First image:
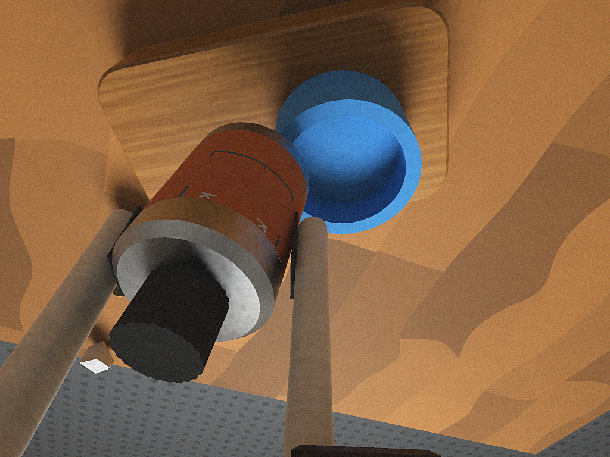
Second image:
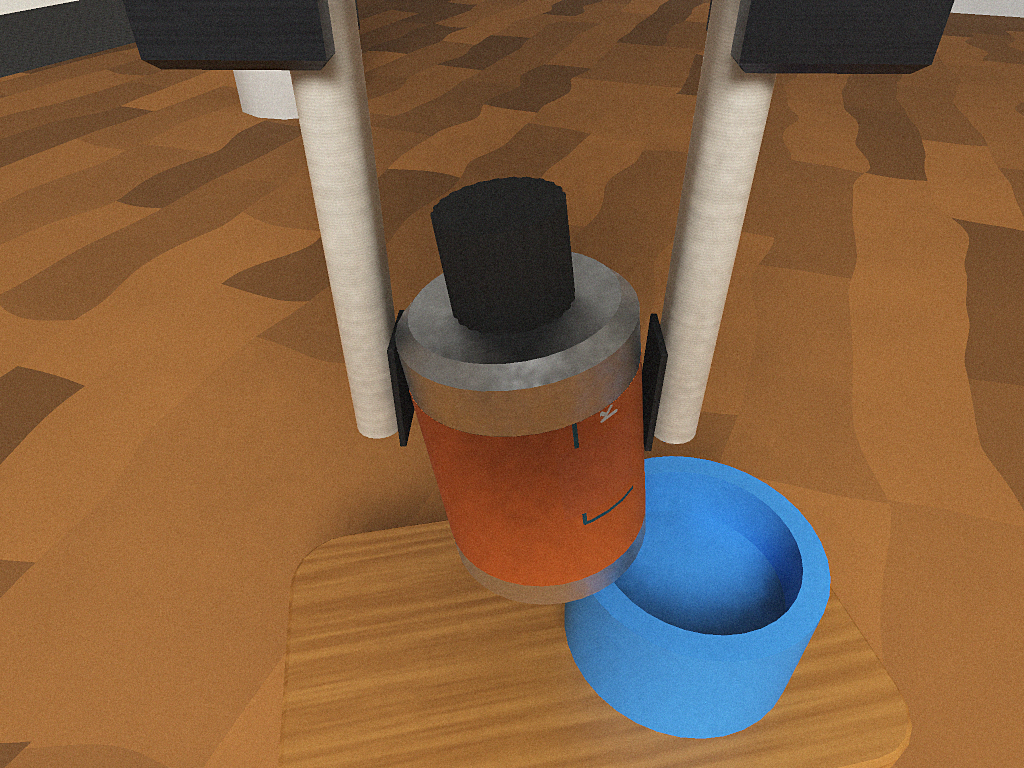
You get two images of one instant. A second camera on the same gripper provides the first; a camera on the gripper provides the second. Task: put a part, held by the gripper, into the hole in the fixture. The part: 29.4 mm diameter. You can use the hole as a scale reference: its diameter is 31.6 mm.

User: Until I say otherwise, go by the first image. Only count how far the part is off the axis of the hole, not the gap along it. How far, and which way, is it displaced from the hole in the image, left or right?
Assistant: 23.2 mm left

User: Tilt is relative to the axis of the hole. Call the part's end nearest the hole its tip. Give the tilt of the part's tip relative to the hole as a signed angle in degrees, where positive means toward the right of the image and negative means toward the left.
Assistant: +9°
